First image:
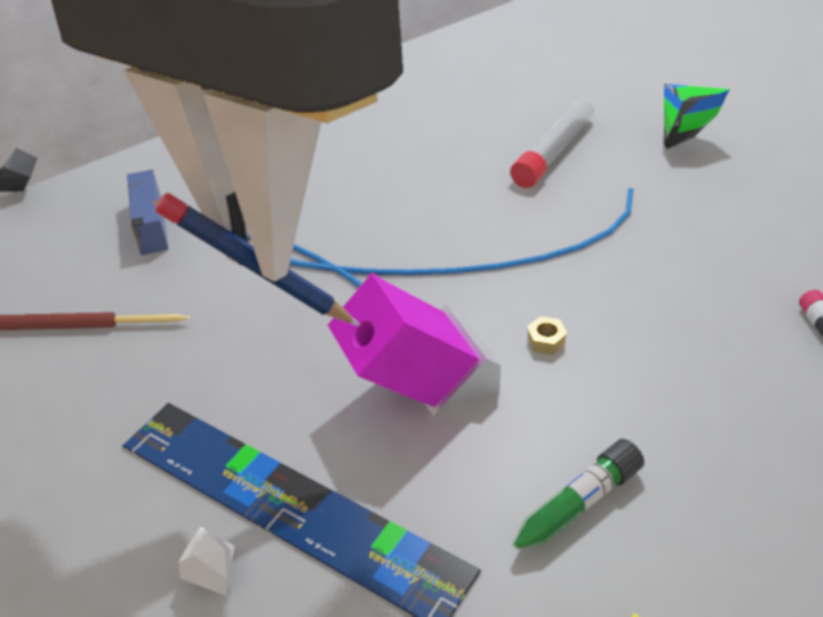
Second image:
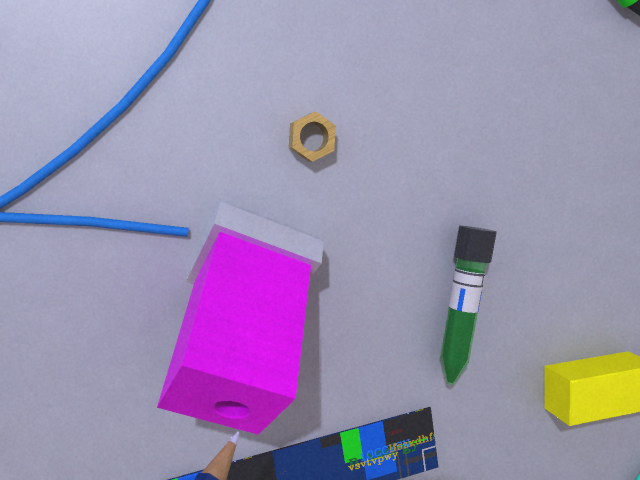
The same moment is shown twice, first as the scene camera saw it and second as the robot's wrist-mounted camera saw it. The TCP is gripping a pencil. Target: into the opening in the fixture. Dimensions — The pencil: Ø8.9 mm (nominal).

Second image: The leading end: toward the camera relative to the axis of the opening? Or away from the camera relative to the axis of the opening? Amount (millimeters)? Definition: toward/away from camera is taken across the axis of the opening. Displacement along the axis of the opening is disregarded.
Toward, 3.1 mm
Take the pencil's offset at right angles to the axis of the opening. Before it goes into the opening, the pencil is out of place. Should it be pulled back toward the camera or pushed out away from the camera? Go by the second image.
Pushed out
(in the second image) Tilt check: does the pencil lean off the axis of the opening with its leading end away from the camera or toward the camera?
Away
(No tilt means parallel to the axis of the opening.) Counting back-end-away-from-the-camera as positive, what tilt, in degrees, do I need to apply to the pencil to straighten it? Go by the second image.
4.1 degrees
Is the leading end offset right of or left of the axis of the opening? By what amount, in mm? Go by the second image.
Right, 3.2 mm
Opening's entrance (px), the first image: (363,334)
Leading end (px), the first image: (358,325)
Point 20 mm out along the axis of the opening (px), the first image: (330,319)
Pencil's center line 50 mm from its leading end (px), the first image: (258,262)
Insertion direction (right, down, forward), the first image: [0.64, 0.32, 0.70]
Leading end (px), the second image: (238,432)
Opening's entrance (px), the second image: (231,410)
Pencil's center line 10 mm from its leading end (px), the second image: (222,462)
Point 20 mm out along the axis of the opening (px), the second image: (218,476)
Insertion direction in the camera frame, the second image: [0.08, -0.73, 0.68]
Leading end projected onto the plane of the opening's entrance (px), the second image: (243,407)
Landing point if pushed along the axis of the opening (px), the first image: (371,331)
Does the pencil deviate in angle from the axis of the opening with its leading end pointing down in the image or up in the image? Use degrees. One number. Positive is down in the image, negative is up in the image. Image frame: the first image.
6.7
